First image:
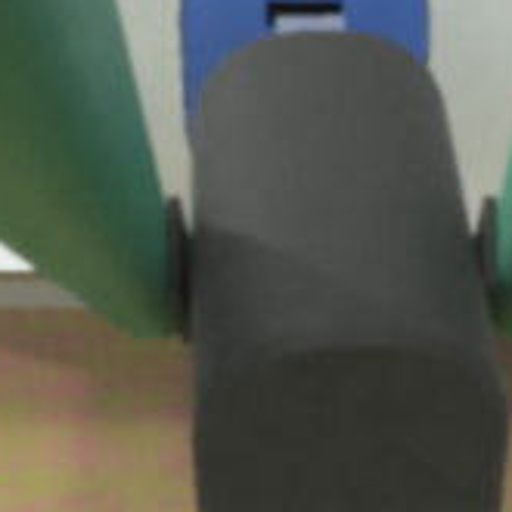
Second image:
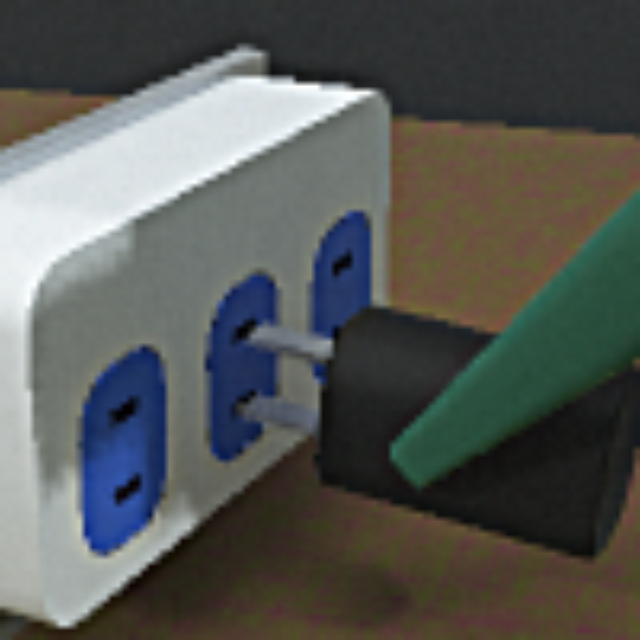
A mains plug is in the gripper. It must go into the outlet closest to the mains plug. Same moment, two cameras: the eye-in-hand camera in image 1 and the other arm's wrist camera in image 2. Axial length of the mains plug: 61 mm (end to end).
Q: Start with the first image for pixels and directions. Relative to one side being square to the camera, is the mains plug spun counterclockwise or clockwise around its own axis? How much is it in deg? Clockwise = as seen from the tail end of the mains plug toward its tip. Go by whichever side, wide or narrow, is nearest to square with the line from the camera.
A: 5° clockwise

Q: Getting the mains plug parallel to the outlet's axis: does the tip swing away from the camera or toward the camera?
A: Away

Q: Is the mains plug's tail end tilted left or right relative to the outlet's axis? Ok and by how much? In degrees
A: 4° right

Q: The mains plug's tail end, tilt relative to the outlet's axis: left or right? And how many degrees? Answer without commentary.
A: 4° right

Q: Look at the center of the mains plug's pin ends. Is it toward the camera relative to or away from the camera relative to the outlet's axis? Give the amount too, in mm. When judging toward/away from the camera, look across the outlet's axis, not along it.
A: 0.3 mm away

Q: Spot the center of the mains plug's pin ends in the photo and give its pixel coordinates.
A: (309, 83)

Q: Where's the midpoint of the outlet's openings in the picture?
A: (305, 76)

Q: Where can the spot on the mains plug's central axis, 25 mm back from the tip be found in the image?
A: (324, 225)

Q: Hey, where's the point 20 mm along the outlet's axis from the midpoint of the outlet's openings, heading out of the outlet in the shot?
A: (302, 170)

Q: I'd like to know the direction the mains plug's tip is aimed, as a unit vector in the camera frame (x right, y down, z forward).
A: [-0.06, -0.70, 0.71]

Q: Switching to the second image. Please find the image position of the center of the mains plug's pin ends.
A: (250, 369)

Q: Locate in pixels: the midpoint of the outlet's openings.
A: (244, 367)

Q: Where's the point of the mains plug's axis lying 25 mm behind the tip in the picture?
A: (395, 407)

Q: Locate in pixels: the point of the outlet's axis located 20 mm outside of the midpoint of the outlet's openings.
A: (356, 391)

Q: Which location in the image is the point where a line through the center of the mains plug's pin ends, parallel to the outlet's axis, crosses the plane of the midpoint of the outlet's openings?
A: (245, 368)

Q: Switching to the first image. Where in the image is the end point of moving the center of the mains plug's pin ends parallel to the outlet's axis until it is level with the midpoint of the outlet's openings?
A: (309, 79)

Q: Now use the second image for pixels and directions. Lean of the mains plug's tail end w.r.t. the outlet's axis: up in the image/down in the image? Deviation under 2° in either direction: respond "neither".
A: Down

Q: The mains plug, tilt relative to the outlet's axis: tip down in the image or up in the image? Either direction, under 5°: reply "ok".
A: ok
